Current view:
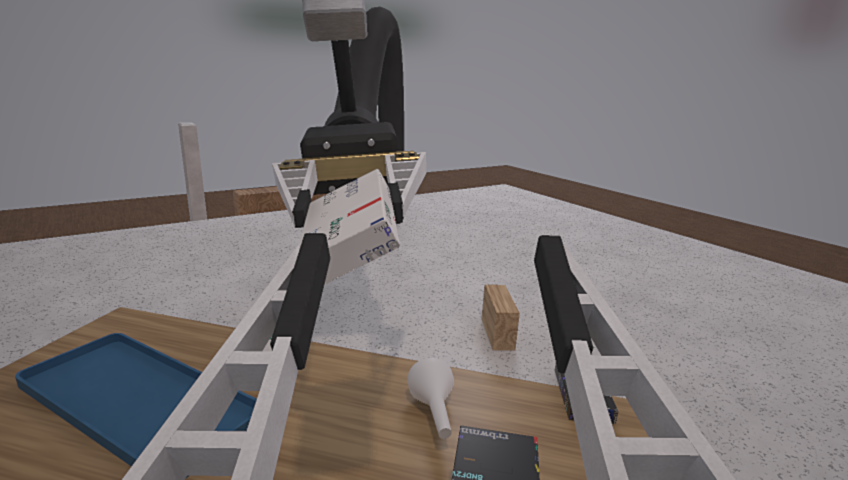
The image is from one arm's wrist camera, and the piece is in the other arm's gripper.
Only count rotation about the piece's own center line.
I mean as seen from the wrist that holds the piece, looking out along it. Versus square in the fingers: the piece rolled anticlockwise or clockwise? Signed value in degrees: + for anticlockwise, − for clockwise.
-23
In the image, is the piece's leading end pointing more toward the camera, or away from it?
Toward
